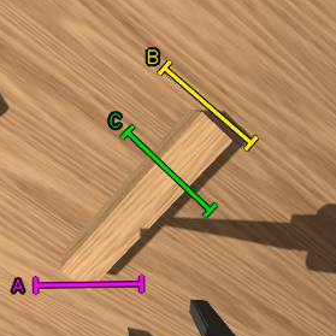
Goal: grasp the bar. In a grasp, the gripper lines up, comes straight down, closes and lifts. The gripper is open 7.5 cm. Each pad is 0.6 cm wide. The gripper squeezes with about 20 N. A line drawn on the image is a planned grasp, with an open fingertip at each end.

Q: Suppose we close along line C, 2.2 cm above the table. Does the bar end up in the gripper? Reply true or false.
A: true
